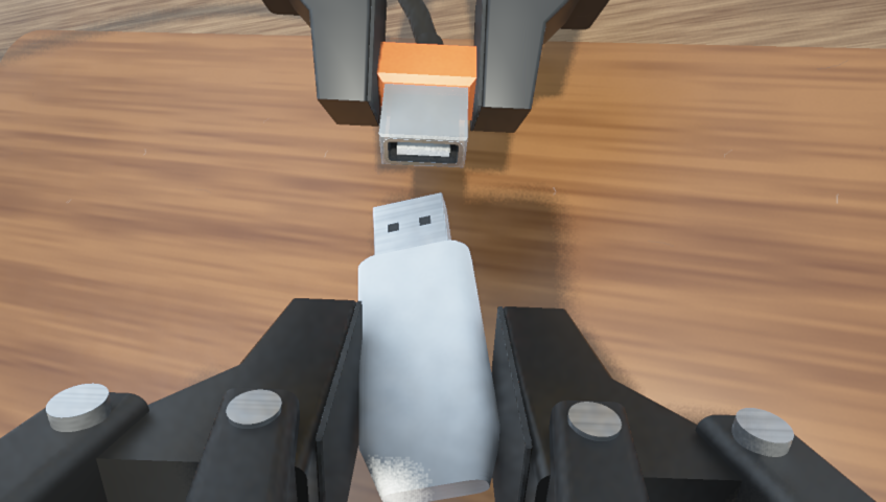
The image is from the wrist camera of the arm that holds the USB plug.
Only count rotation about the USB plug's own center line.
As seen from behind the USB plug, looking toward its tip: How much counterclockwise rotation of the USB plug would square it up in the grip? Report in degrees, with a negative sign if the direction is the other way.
-13.8
